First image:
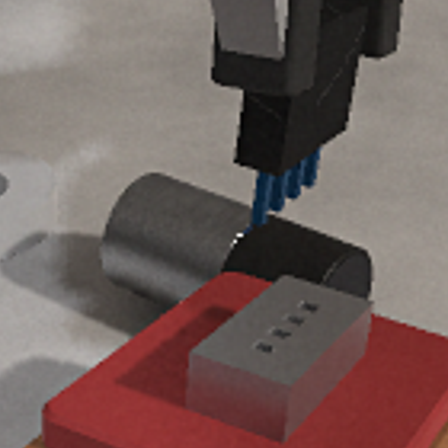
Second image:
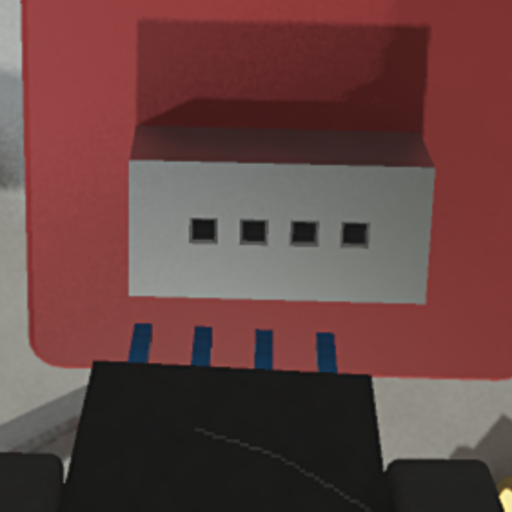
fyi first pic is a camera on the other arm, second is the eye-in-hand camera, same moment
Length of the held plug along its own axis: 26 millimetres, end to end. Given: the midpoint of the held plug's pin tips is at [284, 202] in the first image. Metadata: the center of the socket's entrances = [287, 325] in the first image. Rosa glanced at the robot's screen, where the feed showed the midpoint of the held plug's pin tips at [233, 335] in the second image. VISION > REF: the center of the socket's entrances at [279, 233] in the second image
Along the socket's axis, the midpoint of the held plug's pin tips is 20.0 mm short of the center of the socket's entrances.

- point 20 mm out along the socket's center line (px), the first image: [304, 194]
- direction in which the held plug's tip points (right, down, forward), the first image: [-0.12, 0.80, 0.58]
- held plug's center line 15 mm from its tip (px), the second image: [227, 461]
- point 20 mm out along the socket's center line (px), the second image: [290, 345]
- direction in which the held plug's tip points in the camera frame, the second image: [0.07, -0.30, 0.95]
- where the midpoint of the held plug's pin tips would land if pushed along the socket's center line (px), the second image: [231, 224]
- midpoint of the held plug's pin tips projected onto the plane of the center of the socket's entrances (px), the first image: [267, 336]
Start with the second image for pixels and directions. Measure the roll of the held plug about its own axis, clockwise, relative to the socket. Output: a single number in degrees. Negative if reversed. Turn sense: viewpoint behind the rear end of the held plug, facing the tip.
0.0
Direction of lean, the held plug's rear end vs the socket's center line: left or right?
left
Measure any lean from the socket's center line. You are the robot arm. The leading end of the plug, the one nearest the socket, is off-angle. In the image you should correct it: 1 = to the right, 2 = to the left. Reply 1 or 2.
2
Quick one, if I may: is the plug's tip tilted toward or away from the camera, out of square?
Toward
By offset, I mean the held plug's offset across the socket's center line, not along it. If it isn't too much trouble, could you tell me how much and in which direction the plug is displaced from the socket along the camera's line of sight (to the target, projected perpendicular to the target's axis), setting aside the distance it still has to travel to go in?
1 mm toward the camera
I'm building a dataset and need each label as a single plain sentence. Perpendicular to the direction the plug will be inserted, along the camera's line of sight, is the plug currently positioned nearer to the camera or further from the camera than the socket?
It is positioned nearer to the camera.
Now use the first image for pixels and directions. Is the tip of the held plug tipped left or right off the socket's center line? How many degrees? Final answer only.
left, 2.1 degrees
